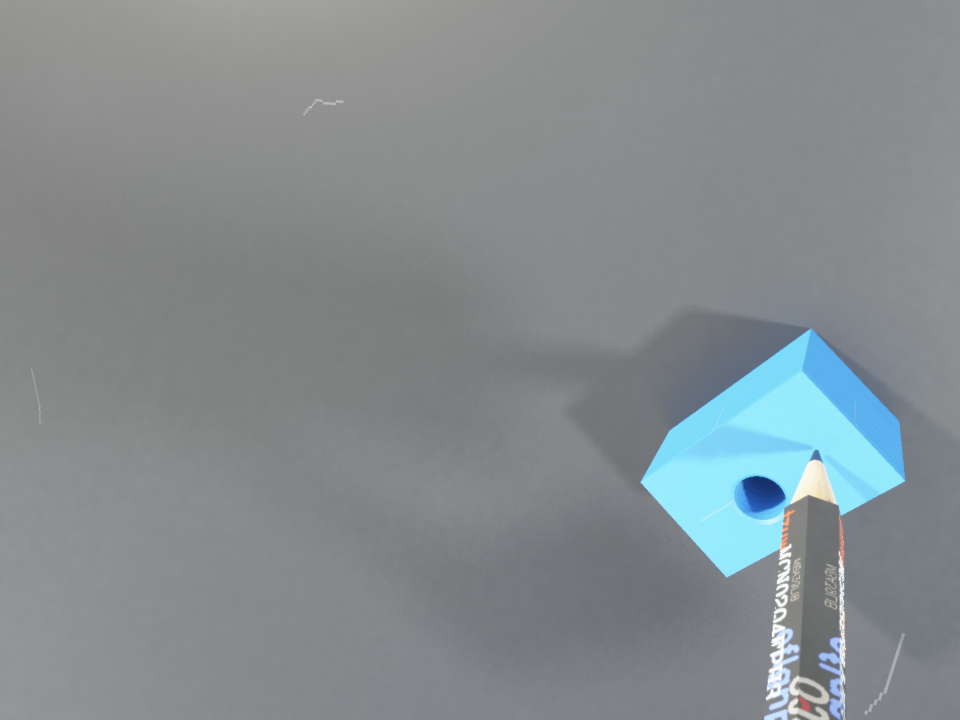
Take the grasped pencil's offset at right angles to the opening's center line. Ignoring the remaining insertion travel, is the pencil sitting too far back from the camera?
No.
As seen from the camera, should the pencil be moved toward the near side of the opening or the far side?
far
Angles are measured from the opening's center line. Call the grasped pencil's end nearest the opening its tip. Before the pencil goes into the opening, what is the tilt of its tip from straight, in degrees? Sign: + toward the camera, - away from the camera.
+7°
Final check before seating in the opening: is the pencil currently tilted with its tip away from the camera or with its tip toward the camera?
It is tilted with its tip 7° toward the camera.
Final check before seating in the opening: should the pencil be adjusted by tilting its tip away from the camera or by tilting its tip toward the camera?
It should be adjusted by tilting its tip 7° away from the camera.
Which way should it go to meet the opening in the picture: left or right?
Left
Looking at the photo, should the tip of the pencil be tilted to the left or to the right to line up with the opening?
To the right.
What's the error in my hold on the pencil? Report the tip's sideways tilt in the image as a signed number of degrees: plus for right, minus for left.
-3°
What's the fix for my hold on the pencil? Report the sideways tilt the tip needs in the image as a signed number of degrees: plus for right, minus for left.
3°
